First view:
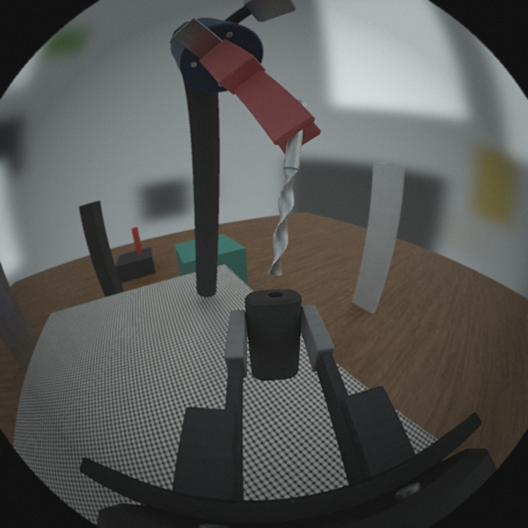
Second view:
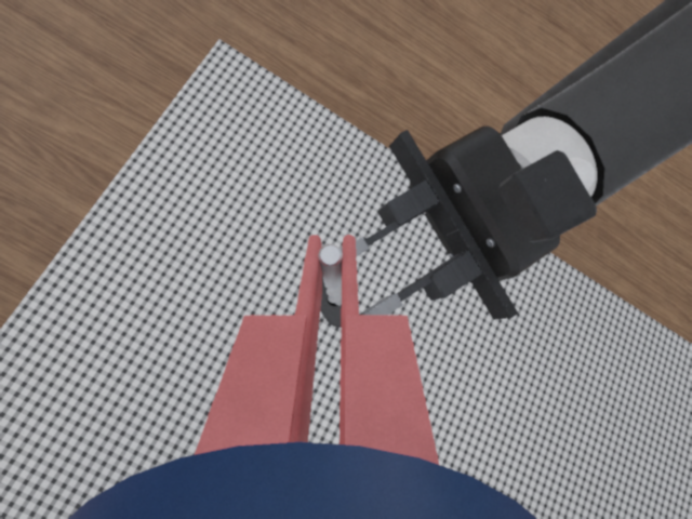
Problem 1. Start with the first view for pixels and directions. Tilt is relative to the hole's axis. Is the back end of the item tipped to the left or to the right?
right

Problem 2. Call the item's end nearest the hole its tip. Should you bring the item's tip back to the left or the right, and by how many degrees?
The right, 11°

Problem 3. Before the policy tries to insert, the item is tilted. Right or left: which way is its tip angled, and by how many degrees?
Left, 11 degrees
